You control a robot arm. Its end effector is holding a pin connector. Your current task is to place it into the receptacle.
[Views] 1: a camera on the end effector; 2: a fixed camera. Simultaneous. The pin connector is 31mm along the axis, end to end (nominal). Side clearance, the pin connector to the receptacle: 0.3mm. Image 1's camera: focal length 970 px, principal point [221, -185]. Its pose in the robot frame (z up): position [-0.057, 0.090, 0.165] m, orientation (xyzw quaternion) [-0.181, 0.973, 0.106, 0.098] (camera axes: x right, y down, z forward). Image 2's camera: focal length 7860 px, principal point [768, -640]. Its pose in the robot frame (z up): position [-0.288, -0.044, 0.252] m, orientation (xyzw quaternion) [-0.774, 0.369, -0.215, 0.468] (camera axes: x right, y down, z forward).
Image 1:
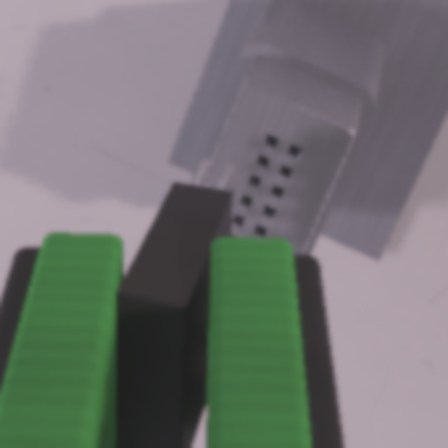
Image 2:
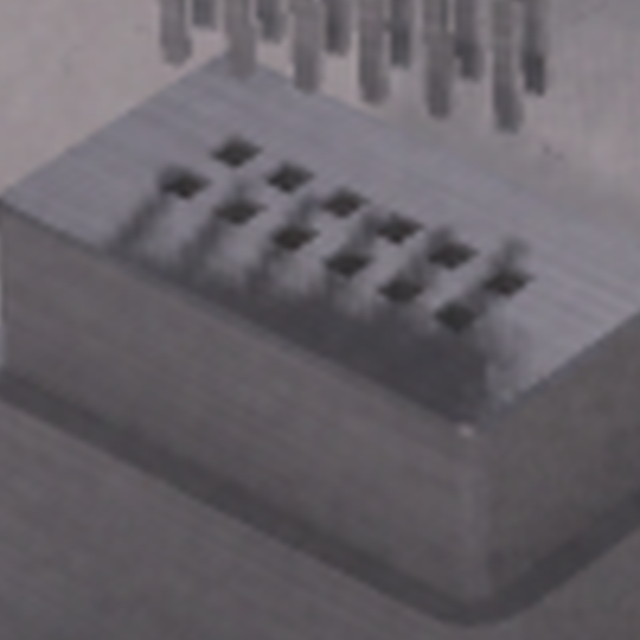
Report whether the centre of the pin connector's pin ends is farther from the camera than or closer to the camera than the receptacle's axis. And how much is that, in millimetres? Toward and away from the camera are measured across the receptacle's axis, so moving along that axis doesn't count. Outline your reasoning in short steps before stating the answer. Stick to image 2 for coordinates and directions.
Image 2: leading end at [357, 73], receptacle at [344, 231]
Image 1: leading end at [217, 221], receptacle at [261, 197]
Let g be the gap along the axis, d the offset away from image 2's camera, and s the offset to the right in image 2
s ≈ 1.0 mm
In image 2 it looks 7.5 mm out along the axis: 0.83 g + 0.56 d = 7.5
In image 1 it looks -4.7 mm across the axis (right is positive): -0.76 d - 0.65 s = -4.7
Solving: g = 5.4 mm, d = 5.3 mm
Answer: 5.3 mm farther

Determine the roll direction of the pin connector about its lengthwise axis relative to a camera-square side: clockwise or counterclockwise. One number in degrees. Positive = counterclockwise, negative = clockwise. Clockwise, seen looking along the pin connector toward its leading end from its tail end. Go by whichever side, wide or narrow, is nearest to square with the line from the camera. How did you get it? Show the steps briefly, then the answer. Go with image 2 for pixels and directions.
Across its leading end, its midline runs from [182, 39] to [534, 108]
Square to the camera, that would run from [164, 86] to [549, 61]
So it's rolled about 26° clockwise
Answer: -26

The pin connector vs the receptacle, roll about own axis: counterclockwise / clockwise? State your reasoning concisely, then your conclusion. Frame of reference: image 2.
Across its leading end, its midline runs from [182, 39] to [534, 108]
Matched to the receptacle, that would run from [216, 11] to [502, 137]
So it's rolled about 18° counterclockwise
Answer: counterclockwise
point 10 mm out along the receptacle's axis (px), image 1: [247, 237]
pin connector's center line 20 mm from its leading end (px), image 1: [177, 318]
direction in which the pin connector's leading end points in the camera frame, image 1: [0.24, -0.19, 0.95]
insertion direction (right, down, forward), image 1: [0.23, -0.17, 0.96]
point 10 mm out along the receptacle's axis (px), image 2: [336, 55]
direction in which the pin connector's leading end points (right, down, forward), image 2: [0.03, 0.89, 0.46]
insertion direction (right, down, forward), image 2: [0.01, 0.88, 0.47]
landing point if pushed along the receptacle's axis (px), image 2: [361, 167]
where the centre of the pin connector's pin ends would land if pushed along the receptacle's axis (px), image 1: [225, 200]

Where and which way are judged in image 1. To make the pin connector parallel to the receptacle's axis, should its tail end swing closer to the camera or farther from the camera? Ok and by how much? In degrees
1 deg closer
